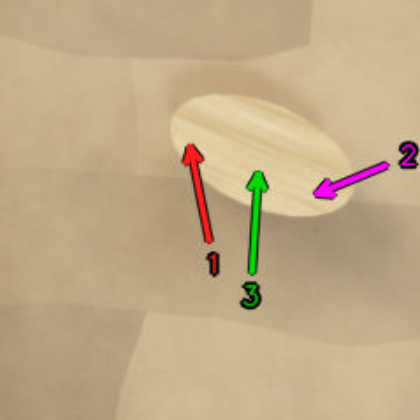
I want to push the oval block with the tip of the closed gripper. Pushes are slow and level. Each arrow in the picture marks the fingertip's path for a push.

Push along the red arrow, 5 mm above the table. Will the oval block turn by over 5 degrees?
Yes
